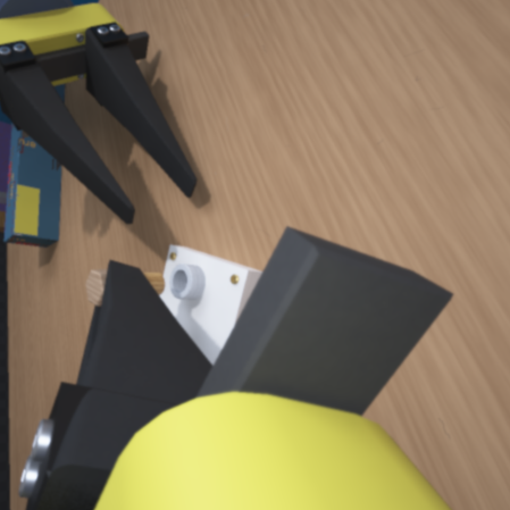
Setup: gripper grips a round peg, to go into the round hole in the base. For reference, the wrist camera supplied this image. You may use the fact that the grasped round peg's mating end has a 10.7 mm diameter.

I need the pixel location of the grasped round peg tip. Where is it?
(158, 283)
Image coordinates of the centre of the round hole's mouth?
(179, 281)
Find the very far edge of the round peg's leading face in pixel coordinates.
(151, 283)
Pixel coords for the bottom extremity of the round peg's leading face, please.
(158, 295)
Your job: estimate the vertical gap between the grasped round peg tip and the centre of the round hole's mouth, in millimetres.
11.6
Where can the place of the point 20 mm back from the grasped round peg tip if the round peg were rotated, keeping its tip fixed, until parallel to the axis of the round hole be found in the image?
(121, 280)
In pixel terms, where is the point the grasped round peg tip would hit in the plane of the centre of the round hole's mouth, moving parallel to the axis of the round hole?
(177, 285)
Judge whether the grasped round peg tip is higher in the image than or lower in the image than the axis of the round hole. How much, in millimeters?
2.1 mm lower
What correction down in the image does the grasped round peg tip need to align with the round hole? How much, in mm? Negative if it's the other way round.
-2.1
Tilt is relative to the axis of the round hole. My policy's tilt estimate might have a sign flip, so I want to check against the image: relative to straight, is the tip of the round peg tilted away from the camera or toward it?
The tip is tilted away from the camera.
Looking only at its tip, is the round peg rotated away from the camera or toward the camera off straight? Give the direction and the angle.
Away from the camera, 3°
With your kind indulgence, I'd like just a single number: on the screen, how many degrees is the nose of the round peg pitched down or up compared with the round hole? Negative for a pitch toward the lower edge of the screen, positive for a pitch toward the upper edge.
+7°
